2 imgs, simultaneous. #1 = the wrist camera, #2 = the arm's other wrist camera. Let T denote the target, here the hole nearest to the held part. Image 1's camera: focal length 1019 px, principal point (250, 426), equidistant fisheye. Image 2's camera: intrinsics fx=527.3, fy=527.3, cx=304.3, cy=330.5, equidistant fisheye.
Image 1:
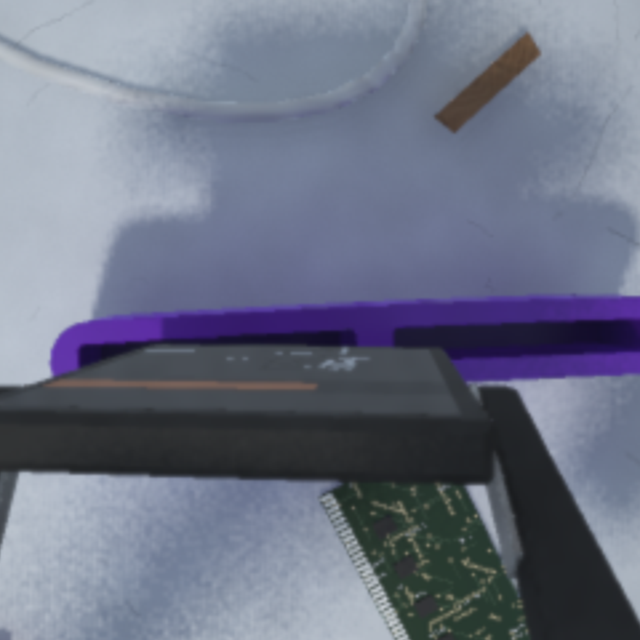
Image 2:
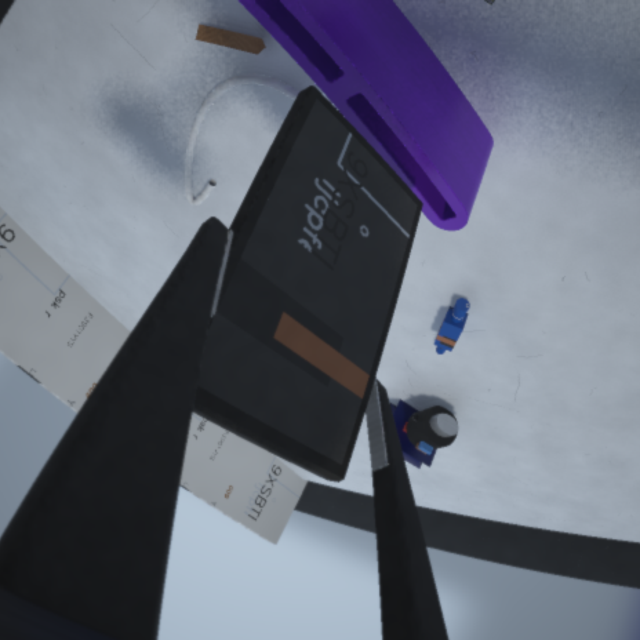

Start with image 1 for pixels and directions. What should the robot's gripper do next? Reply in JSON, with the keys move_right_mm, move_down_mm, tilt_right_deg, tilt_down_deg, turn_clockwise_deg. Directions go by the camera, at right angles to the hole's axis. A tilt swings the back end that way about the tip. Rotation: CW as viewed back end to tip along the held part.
{"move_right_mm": -17.3, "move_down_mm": -0.8, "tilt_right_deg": 9, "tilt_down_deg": -1, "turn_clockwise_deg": -3}
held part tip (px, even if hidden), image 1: (295, 362)
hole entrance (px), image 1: (217, 354)
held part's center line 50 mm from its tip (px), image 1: (268, 388)
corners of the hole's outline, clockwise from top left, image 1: (77, 345), (356, 329), (357, 364), (79, 379)
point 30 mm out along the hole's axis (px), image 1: (214, 363)
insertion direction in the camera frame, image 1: [-0.01, -0.13, 0.99]
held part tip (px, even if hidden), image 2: (366, 148)
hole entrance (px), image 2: (404, 160)
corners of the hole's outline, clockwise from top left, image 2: (344, 101), (360, 92), (457, 216), (441, 221)
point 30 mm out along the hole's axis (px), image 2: (378, 209)
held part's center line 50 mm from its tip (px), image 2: (325, 260)
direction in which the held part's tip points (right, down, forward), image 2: [0.31, -0.87, 0.39]
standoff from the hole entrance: 15.4 mm
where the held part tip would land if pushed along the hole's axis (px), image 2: (380, 125)
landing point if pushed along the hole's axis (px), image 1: (291, 357)
